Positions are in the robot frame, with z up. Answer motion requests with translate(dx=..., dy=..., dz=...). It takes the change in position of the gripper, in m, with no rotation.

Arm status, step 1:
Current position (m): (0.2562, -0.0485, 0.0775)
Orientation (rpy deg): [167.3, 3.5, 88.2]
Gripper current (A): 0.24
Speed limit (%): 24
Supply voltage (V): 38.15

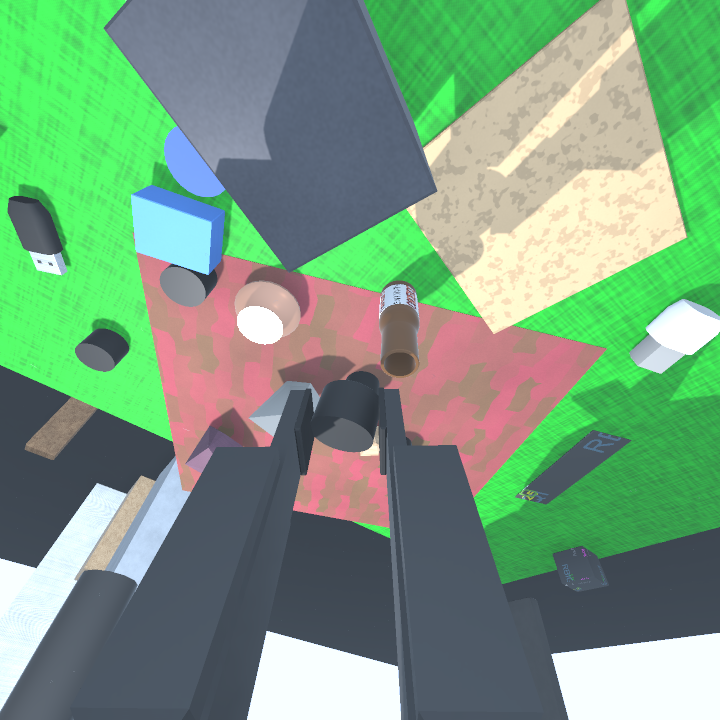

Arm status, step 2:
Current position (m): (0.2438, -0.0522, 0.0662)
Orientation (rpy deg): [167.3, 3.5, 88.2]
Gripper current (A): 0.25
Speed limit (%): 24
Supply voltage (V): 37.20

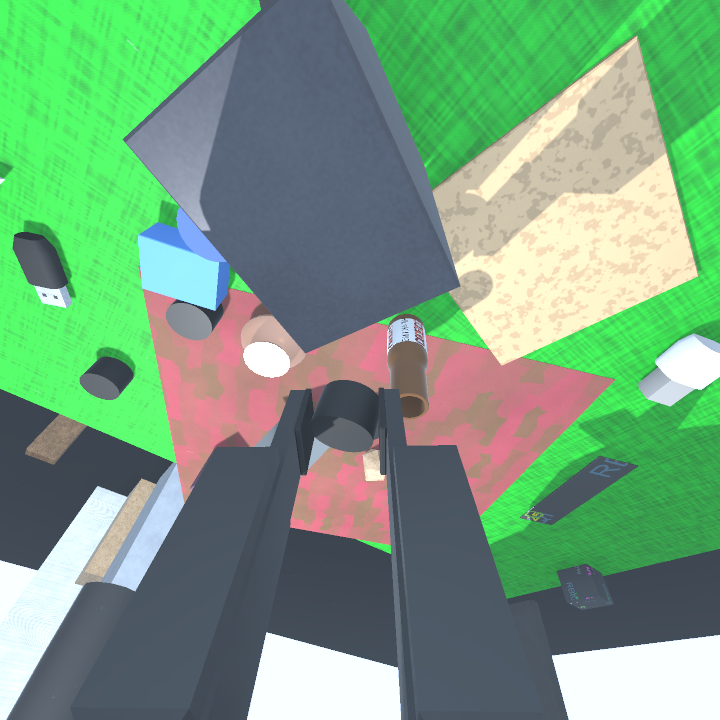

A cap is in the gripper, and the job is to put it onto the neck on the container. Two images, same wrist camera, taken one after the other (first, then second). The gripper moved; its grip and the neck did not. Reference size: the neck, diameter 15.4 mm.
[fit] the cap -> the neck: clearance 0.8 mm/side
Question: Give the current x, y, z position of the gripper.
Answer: (0.2438, -0.0522, 0.0662)
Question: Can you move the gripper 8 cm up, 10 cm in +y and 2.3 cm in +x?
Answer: translate(dx=0.0230, dy=0.1000, dz=0.0800)
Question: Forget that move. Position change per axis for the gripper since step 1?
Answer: (-0.0124, -0.0037, -0.0113)
